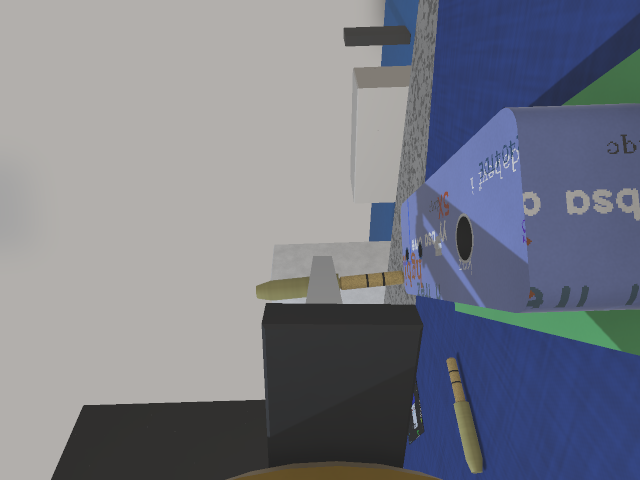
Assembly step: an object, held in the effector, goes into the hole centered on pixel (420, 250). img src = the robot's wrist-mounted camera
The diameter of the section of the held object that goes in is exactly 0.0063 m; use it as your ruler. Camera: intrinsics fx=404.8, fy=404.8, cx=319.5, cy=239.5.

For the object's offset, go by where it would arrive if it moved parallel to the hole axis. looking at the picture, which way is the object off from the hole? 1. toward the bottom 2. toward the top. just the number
1

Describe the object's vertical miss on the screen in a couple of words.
Too far down

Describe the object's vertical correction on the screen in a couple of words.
Move it up

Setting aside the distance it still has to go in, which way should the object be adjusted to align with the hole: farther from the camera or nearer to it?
Farther

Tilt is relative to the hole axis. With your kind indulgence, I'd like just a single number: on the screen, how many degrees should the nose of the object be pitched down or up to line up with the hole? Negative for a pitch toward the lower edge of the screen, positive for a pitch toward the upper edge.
-4.1°

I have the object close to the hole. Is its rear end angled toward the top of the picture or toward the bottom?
Bottom

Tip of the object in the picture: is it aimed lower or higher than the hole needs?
higher
